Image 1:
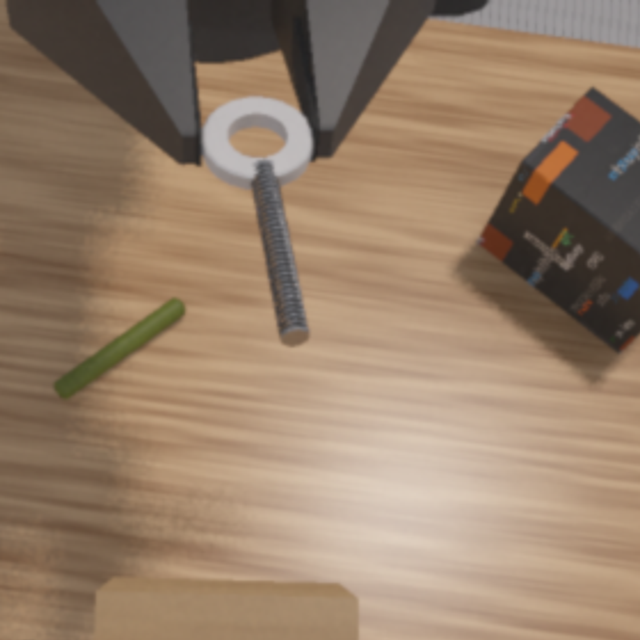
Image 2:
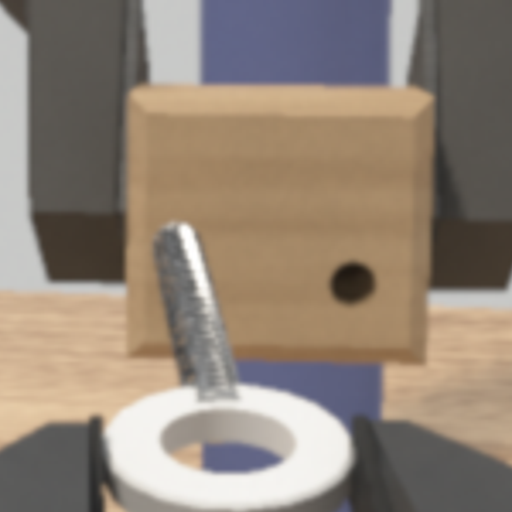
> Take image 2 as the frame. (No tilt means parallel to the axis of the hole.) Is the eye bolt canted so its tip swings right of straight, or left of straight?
Left
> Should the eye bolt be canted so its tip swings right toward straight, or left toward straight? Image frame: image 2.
Right
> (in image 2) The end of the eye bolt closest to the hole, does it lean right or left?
It leans left.
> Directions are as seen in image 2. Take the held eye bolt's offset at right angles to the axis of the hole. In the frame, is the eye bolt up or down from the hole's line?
It's up from the line in the frame.
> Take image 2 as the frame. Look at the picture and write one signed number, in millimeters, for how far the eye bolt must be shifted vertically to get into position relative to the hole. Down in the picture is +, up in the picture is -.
+8 mm
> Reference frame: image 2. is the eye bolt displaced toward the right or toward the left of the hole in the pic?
toward the left
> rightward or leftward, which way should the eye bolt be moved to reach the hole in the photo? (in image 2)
rightward
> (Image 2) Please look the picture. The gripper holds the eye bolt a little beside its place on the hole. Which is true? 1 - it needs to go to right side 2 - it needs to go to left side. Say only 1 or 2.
1
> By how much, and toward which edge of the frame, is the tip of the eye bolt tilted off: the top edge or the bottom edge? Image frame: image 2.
16° toward the top edge
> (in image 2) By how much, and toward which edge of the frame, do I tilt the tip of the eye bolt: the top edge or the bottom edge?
16° toward the bottom edge
